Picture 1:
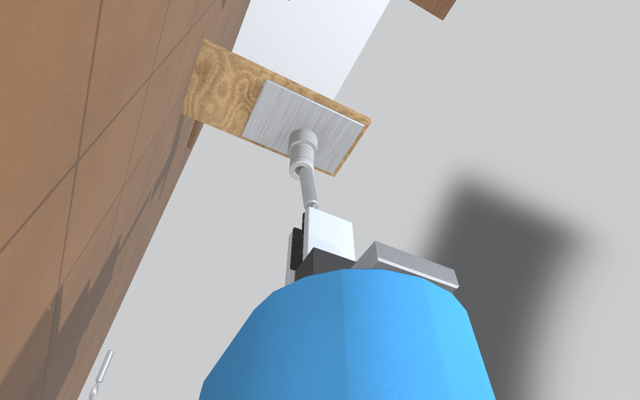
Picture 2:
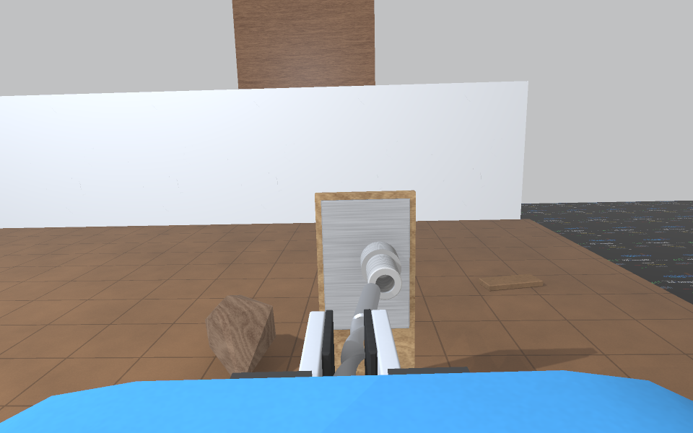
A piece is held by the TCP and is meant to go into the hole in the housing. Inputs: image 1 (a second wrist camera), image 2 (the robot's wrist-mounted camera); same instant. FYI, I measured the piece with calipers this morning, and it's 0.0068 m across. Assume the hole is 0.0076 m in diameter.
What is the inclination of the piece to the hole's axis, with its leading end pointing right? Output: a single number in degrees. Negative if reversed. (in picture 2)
7.5

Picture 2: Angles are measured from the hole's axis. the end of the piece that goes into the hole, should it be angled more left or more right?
left

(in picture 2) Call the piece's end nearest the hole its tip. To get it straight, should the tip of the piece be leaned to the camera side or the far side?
Lean it 4.6° to the camera side.

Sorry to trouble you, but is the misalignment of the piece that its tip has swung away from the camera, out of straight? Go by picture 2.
Yes
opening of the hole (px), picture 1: [301, 171]
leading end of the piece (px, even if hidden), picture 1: [305, 171]
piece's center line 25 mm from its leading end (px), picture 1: [310, 198]
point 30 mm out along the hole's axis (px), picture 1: [299, 208]
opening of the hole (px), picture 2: [385, 284]
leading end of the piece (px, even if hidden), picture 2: [371, 291]
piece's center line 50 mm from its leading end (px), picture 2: [354, 353]
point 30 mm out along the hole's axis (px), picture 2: [393, 317]
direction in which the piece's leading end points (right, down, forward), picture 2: [0.15, -0.15, 0.98]
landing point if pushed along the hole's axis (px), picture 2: [370, 284]
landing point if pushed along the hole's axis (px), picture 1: [305, 164]
